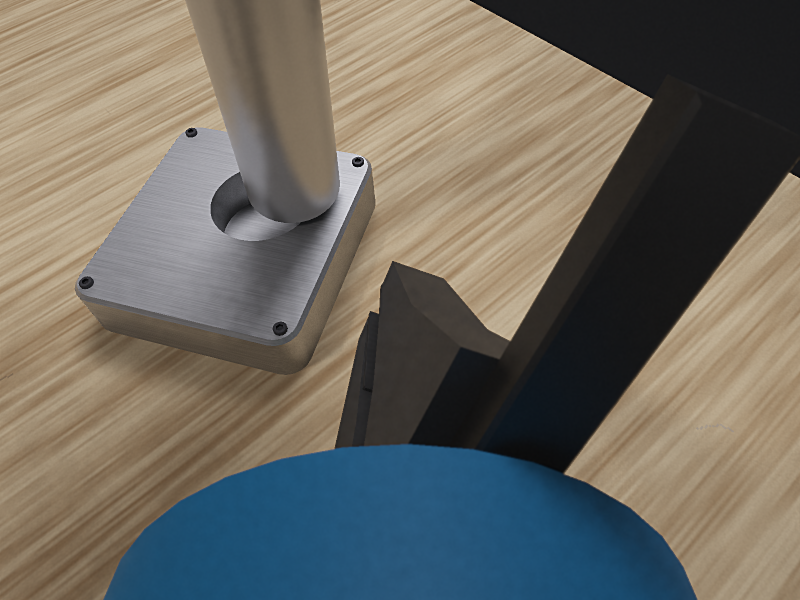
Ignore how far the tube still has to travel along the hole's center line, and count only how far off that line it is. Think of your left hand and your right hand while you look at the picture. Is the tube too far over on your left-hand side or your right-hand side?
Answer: It's too far over on the right-hand side.
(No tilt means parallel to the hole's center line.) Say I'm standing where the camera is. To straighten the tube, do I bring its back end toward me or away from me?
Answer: Away
